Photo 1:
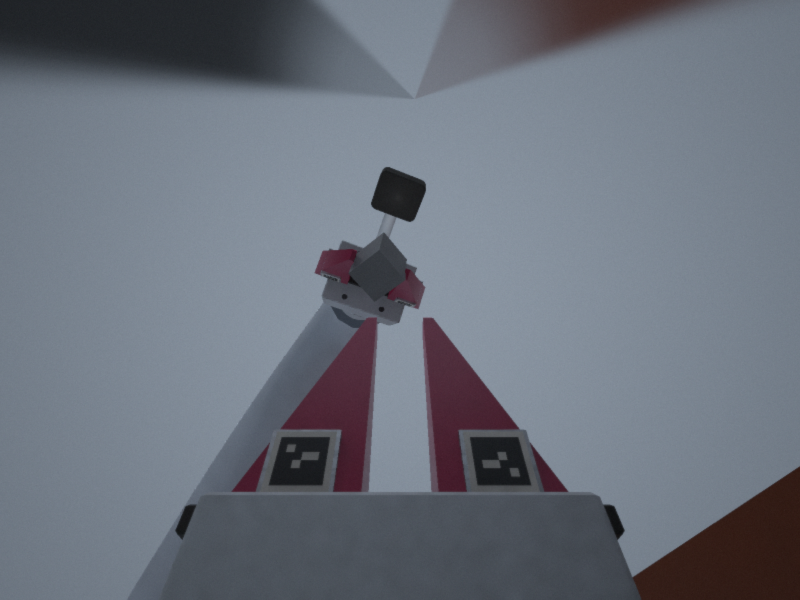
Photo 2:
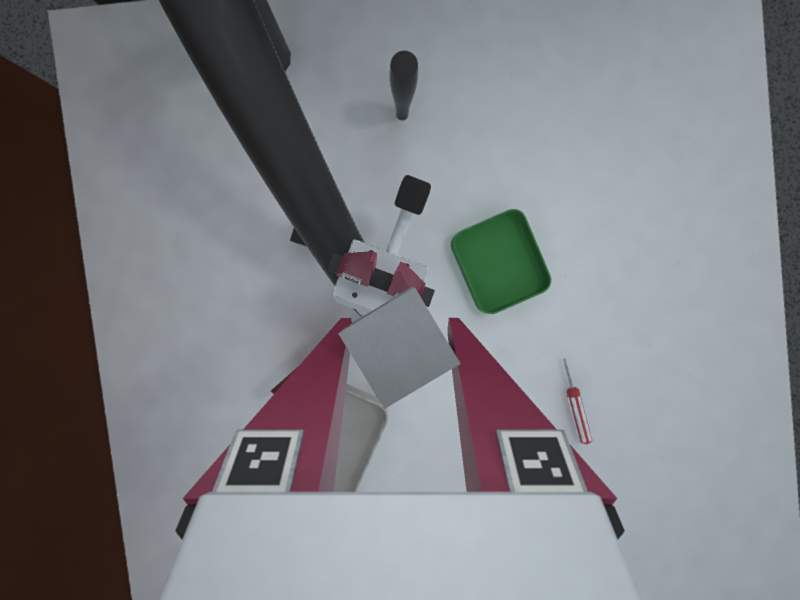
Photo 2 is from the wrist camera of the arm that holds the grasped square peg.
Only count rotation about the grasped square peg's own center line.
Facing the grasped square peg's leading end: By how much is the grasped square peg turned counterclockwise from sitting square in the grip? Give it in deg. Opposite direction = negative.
-31

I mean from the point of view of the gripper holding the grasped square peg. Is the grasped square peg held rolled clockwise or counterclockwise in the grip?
Counterclockwise

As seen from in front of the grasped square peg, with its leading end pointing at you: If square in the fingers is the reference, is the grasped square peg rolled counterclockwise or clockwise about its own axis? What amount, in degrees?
Clockwise, 31°

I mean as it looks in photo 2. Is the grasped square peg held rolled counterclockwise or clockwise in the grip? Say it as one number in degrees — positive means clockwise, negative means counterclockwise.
-31
